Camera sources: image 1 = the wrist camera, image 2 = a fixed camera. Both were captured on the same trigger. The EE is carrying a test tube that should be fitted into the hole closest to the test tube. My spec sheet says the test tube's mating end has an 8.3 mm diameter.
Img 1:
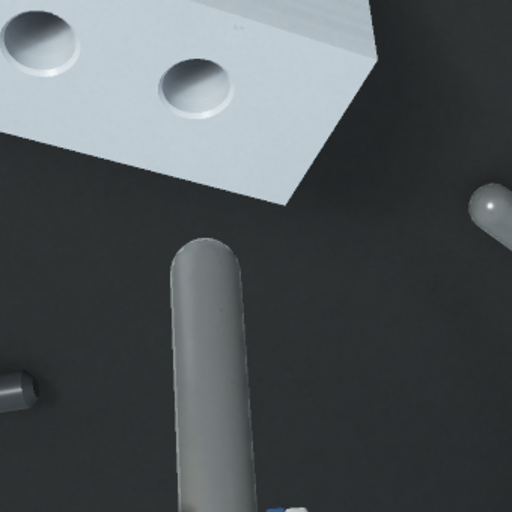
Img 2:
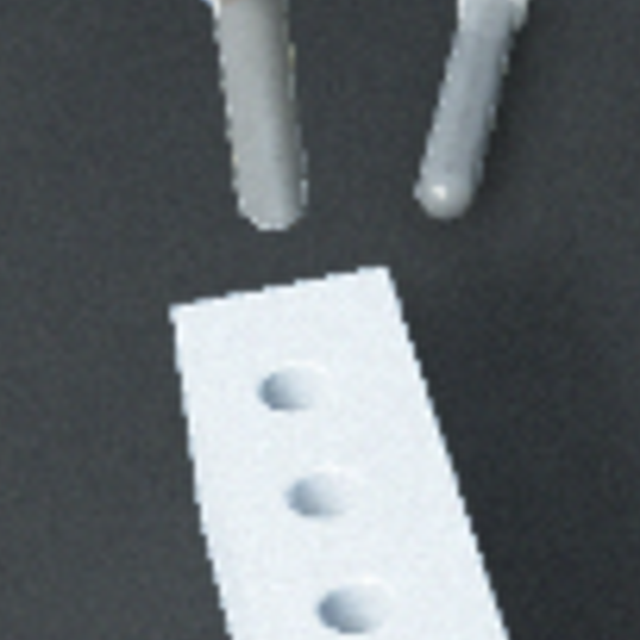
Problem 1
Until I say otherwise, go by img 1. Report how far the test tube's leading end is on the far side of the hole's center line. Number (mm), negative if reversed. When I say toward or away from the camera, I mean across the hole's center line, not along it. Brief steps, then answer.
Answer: Img 1: leading end at (204, 247), hole at (196, 89)
Img 2: leading end at (275, 222), hole at (294, 385)
Let g be the gap along the axis, d the offset away from img 1's camera, and s the offset to the right in img 1
s ≈ -0.1 mm
In img 1 it looks 17.6 mm out along the axis: 0.67 g + 0.74 d = 17.6
In img 2 it looks 0.2 mm across the axis (right is positive): 0.87 d - 0.49 s = 0.2
Solving: g = 26.1 mm, d = 0.2 mm
=> 0.2
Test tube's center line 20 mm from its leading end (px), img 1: (211, 386)
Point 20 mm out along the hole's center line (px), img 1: (202, 207)
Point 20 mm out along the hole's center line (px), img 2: (279, 261)
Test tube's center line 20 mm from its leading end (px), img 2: (259, 91)
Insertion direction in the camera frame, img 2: [0.03, 0.83, 0.56]
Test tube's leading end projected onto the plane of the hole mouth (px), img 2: (295, 385)
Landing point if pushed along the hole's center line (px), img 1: (195, 90)
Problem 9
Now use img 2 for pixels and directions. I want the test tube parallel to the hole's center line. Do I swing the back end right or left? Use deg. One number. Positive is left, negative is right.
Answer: 0
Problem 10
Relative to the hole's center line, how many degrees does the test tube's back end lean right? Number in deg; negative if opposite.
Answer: 0
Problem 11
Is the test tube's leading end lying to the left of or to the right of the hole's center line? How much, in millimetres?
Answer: 0.2 mm right
